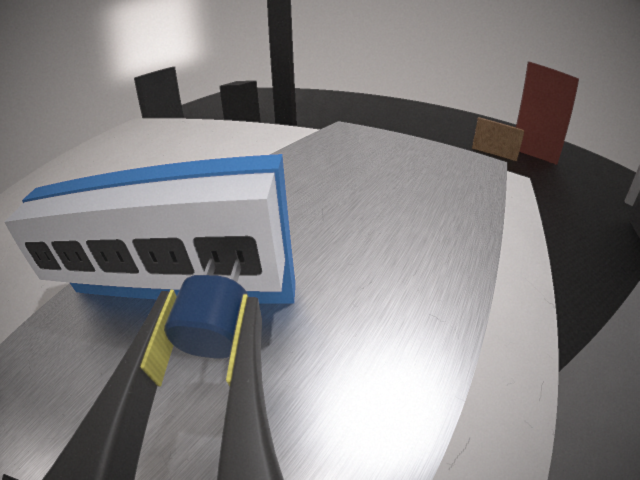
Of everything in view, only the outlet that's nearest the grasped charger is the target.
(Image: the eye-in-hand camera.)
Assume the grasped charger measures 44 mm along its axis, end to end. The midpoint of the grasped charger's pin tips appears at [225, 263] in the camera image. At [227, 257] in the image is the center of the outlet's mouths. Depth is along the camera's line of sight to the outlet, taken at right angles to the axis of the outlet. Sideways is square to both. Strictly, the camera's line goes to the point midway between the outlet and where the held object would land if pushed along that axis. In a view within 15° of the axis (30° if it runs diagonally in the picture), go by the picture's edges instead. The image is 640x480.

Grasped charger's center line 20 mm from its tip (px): [214, 295]
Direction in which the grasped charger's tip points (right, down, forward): [0.00, -0.61, 0.80]
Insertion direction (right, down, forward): [-0.01, -0.63, 0.78]
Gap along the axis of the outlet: 5 mm
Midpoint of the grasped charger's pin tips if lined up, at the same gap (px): [225, 263]
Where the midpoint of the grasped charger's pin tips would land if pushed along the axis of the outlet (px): [227, 256]
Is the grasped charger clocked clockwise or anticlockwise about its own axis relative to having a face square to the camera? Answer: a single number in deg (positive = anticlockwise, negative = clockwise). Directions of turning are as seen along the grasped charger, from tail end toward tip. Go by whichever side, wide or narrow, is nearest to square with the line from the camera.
24
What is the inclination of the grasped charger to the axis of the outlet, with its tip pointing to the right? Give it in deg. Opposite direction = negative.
1
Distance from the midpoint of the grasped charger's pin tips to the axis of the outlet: 0 mm
